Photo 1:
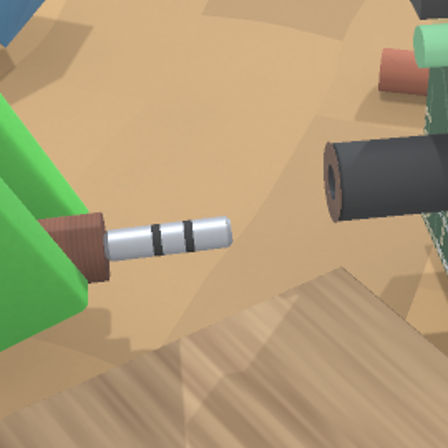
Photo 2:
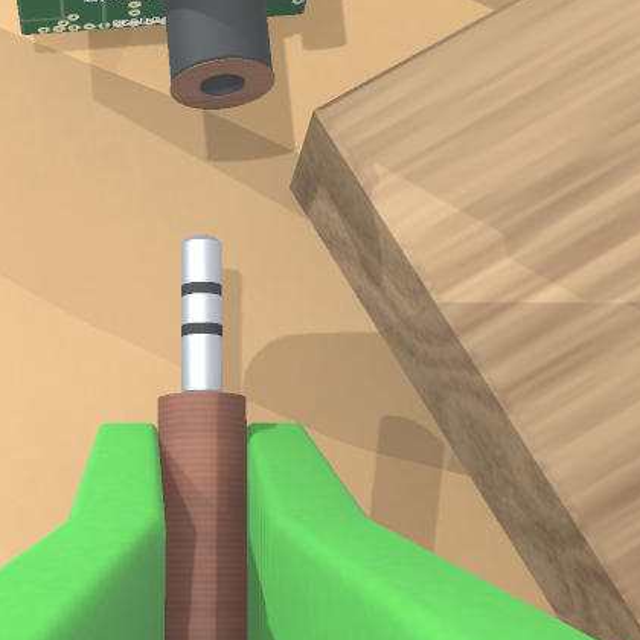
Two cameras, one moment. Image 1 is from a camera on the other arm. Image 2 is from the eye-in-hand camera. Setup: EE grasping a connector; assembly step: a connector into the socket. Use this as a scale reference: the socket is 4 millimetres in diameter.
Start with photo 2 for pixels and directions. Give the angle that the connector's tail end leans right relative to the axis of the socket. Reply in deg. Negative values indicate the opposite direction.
-5

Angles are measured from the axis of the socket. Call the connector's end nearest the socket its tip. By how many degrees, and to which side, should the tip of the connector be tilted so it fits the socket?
5° to the left

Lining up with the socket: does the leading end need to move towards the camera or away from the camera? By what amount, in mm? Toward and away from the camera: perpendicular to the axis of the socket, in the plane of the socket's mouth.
6.7 mm towards

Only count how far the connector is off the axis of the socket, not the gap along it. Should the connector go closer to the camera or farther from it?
Closer

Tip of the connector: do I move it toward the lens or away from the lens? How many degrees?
Away from the lens, 5°

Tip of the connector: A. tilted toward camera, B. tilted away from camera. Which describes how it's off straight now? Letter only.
A

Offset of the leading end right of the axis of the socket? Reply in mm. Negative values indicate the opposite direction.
-3.0
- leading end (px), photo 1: (231, 231)
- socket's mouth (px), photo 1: (332, 182)
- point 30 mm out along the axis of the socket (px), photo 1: (50, 208)
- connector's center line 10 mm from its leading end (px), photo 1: (141, 242)
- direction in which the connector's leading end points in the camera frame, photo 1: [0.99, -0.12, 0.03]
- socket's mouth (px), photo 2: (222, 84)
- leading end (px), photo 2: (201, 238)
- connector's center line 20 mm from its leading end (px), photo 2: (202, 467)
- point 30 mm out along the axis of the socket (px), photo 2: (255, 438)
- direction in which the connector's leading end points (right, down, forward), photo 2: [0.00, -1.00, 0.06]
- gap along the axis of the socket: 10.6 mm
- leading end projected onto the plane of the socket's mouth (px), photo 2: (191, 124)
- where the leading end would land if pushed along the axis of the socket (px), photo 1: (325, 222)

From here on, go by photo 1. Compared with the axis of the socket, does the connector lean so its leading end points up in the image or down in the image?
up

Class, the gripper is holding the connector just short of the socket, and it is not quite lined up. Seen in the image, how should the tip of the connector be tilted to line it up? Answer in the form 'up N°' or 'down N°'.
down 2°
